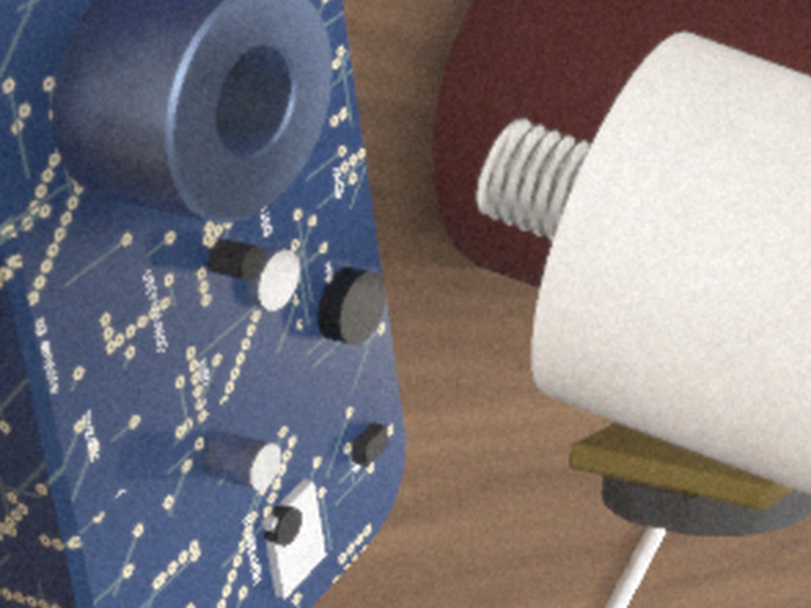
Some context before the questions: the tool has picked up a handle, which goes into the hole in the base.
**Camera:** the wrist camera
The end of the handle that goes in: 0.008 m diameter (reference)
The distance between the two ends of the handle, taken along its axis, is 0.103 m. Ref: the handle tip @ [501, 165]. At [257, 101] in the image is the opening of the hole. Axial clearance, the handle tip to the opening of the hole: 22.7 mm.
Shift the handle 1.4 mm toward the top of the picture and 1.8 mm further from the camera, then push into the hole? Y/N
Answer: No. That move goes the wrong way. Tilt the handle's rear end 9 degrees toward the top of the picture and 11 degrees nearer to the camera, pivoting on its tip. Move the handle 1.4 mm toward the top of the picture and 1.8 mm nearer to the camera. Then push it straight in.
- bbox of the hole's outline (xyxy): [218, 46, 293, 156]
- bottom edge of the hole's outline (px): [242, 156]
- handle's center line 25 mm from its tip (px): [795, 273]
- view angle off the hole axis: 52 degrees
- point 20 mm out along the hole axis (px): [464, 140]
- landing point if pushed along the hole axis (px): [266, 120]
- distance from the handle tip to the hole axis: 2.2 mm
